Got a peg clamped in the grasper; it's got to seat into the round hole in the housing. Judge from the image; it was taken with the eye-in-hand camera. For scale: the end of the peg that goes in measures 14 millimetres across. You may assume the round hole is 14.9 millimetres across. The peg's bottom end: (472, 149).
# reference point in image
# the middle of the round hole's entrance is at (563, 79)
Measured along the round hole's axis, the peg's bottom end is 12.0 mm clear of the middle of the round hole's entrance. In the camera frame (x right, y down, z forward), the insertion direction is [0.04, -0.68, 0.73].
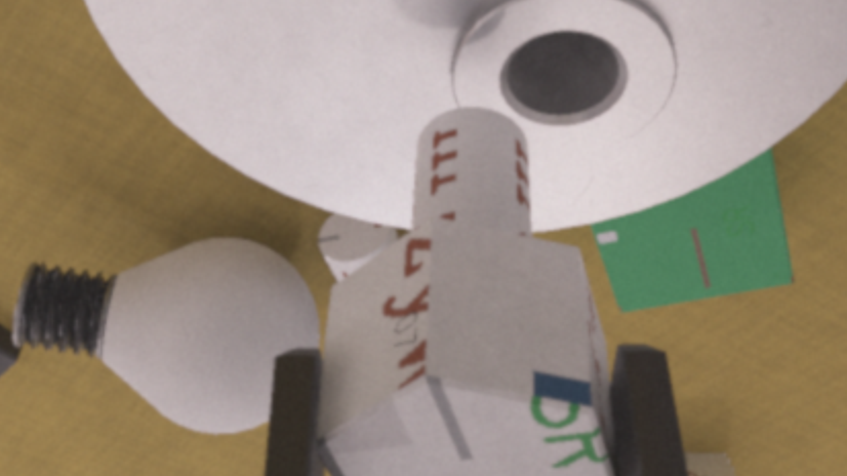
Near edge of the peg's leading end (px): (467, 106)
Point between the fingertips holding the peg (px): (467, 370)
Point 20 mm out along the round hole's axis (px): (575, 190)
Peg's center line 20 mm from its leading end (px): (470, 267)
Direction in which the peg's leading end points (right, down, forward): [0.07, -0.64, 0.77]
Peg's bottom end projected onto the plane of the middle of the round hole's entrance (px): (470, 85)

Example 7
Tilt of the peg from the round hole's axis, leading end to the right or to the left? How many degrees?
1° right

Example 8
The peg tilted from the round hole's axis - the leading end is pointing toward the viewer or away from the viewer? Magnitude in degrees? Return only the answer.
3° away
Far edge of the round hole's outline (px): (564, 120)
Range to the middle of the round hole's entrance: 15.5 cm
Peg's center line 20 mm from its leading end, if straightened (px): (475, 274)
